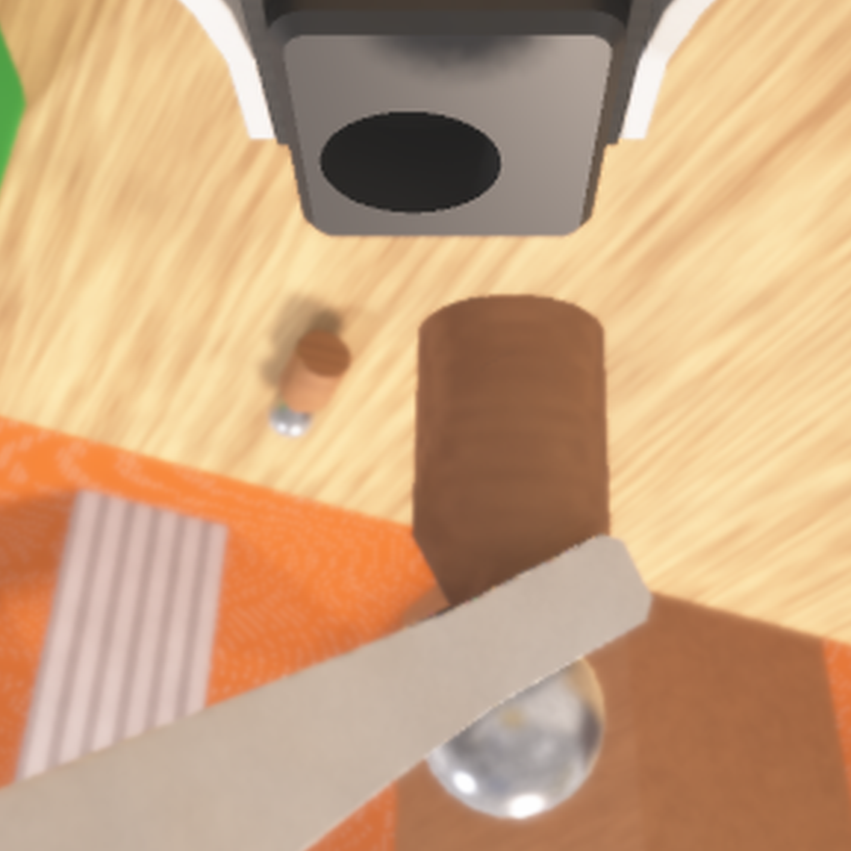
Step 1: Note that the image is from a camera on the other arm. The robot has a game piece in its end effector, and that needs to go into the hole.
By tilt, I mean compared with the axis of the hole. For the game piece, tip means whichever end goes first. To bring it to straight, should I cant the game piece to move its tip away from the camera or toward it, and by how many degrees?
Tip away from the camera, 3.1°

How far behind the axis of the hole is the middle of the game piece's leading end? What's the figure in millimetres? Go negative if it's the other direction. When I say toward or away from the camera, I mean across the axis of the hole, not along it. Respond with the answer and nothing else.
-5

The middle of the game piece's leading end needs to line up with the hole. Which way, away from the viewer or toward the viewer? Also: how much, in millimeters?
Away, 5 mm
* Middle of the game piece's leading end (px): (510, 330)
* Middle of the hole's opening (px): (410, 165)
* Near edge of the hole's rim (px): (407, 111)
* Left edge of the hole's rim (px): (320, 165)
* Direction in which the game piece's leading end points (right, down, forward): [0.02, -0.92, 0.39]
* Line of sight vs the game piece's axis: 66.9 degrees
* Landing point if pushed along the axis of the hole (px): (506, 139)
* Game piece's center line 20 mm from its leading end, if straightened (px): (515, 520)
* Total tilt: 3.3 degrees
